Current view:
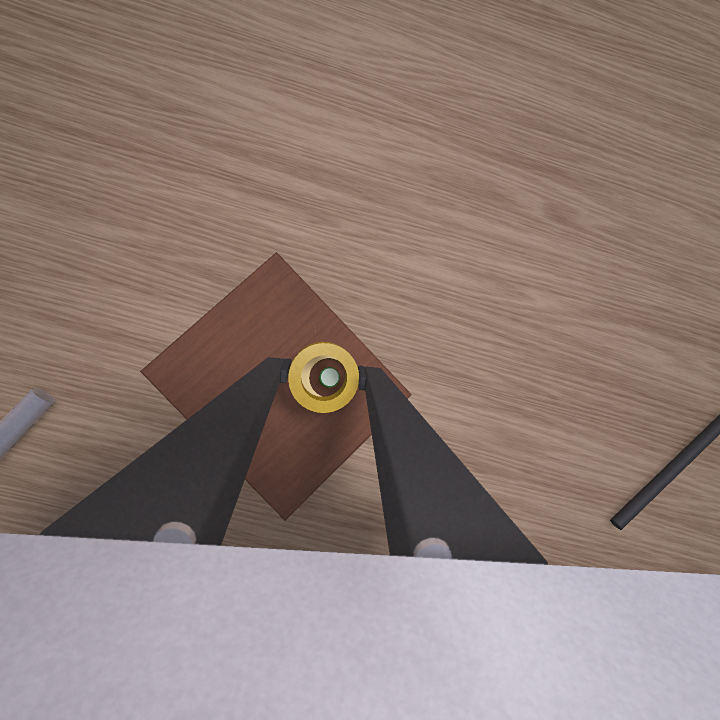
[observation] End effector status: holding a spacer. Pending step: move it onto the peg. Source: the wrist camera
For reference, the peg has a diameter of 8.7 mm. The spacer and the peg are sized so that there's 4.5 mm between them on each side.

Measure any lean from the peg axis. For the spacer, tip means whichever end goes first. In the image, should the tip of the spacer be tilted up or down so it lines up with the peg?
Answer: down

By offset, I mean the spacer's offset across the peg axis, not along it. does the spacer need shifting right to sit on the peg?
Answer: yes

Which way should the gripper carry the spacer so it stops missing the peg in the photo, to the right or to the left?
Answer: It should carry it to the right.

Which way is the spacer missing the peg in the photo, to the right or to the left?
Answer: It's missing it to the left.
